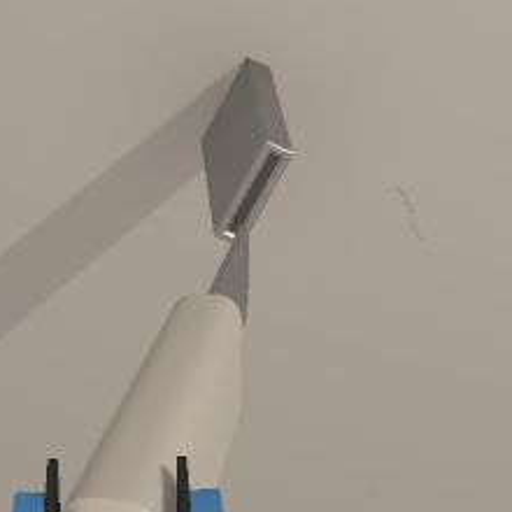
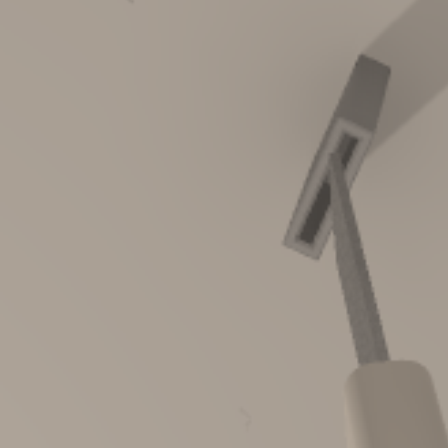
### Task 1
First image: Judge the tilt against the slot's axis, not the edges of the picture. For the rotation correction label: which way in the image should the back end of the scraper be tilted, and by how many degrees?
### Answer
Right, 7.2°

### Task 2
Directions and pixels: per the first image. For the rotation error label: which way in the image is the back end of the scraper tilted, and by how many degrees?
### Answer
Left, 7.2°

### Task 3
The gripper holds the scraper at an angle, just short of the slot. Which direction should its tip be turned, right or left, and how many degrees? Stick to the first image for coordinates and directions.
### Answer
Left, 7.2 degrees

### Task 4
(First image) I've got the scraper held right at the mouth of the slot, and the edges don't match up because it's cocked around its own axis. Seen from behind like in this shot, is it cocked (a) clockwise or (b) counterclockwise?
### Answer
b

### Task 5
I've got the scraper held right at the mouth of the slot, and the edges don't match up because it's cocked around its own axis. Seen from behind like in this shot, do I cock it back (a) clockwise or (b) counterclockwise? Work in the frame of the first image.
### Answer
a

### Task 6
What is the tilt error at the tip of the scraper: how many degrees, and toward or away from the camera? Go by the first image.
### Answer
13.9° away from the camera

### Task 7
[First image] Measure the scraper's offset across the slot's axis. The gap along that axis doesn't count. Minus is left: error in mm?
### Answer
-3.5 mm

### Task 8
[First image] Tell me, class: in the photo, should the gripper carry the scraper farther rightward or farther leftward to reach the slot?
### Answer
It should carry it farther rightward.

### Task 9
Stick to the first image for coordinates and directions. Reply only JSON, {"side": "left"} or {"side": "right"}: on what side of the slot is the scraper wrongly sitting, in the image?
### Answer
{"side": "left"}

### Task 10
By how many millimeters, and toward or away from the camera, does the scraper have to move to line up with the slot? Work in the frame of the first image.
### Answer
5.0 mm toward the camera.

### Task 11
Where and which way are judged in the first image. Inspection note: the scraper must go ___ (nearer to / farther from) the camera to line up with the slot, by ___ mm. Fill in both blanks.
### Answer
Nearer to, 5.0 mm
